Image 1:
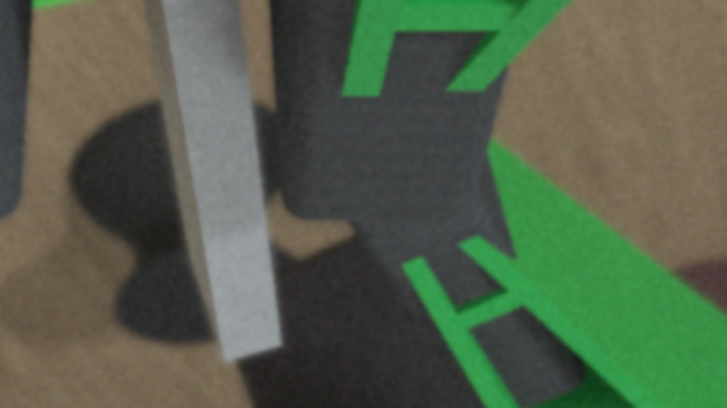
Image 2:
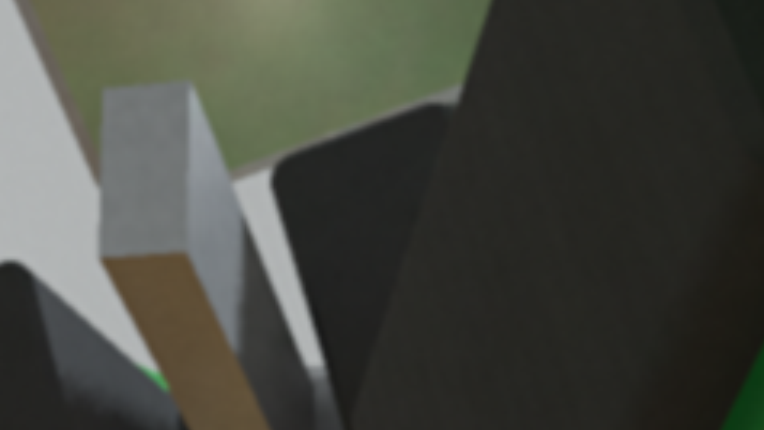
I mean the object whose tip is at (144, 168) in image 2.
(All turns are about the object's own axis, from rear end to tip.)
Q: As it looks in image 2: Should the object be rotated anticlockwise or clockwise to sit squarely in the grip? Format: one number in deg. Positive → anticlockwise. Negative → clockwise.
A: 14

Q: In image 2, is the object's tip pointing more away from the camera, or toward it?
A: toward

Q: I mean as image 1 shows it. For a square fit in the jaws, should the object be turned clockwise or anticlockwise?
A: clockwise

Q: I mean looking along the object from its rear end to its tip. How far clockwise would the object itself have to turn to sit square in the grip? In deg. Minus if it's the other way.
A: 14
